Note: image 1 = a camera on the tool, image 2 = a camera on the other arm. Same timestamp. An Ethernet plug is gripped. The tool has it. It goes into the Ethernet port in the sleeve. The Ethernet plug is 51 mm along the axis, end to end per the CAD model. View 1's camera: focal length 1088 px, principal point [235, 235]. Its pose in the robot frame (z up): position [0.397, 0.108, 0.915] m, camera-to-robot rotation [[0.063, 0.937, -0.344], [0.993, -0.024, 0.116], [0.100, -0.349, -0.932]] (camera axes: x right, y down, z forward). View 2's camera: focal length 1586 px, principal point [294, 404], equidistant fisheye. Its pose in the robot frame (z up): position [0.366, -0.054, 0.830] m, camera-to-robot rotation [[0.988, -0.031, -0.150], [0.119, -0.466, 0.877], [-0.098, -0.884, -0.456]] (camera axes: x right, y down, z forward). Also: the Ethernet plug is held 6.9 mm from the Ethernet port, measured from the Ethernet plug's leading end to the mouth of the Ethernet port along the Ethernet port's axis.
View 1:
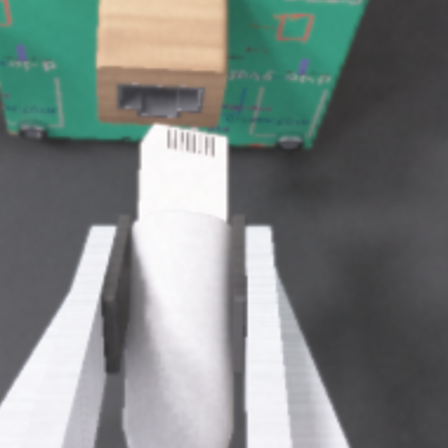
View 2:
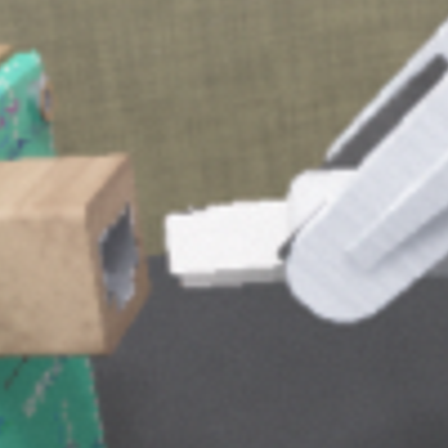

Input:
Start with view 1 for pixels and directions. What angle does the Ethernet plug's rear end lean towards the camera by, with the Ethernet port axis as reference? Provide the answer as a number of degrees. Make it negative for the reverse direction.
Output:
3
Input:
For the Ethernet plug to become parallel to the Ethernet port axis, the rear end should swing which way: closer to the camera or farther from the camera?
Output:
farther
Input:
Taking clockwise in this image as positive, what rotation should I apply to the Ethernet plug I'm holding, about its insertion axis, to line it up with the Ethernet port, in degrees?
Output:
-16°
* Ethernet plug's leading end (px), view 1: [184, 139]
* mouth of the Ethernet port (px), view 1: [160, 98]
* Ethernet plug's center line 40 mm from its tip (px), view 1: [179, 391]
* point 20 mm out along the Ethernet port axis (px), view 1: [156, 217]
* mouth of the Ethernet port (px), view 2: [118, 253]
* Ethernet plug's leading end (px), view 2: [182, 240]
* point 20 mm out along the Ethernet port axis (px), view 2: [282, 248]
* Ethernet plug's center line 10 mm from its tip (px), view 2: [262, 233]
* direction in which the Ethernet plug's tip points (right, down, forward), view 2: [-0.97, 0.05, 0.23]
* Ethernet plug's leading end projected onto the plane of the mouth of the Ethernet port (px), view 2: [127, 241]
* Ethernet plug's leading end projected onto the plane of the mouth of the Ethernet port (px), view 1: [184, 99]
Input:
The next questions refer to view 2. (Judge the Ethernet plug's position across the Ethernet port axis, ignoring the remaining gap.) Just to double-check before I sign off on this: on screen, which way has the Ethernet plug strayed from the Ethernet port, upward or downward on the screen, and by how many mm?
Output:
Upward, 1.3 mm
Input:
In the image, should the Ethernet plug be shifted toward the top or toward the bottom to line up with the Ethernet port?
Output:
Toward the bottom
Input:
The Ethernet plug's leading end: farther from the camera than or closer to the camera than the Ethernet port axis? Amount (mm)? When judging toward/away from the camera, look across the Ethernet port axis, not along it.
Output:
farther, 3.6 mm
